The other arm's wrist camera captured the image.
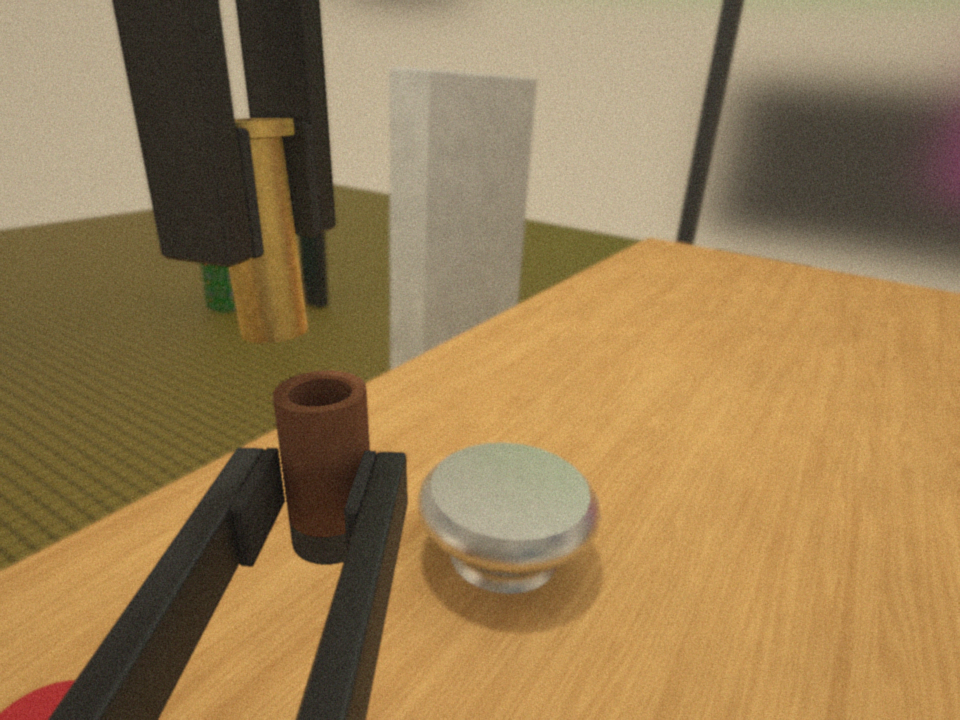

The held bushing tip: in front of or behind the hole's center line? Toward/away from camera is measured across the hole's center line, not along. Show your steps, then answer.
Tip at (275, 330), hole at (320, 390)
Gap along the axis ≈ 10.3 mm
Pushed straight in, it lands at (282, 388)
Its miss has a component of 5.8 px away from the viewer
Scale that way ≈ 2.69 px/mm
Offset = 5.8 / 2.69 = 2.2 mm
So: behind

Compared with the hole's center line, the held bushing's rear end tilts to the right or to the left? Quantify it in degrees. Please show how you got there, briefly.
Tip at (275, 330)
30 mm back along its center line: (242, 129)
If it were straight, that would be at (250, 129)
The difference has a component of 7.5 px to the left
At about 7.66 px/mm, that's 7.5 / 7.66 = 1.0 mm
Its rear end leans asin(1.0 / 30) = 2° that way, so its tip points to the right
So: left, 2°

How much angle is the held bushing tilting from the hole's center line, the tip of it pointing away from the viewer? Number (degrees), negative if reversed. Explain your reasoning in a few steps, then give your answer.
If it were straight, the held bushing would be seen about 69° from end-on
It's seen about 70° from end-on
Its rear end leans 70 - 69 = 1° away from the viewer, so its tip points toward the viewer
So: -1

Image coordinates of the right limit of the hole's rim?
(351, 386)

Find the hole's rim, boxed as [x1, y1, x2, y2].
[287, 376, 351, 405]

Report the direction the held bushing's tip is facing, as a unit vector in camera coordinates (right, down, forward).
[0.01, 0.91, 0.40]
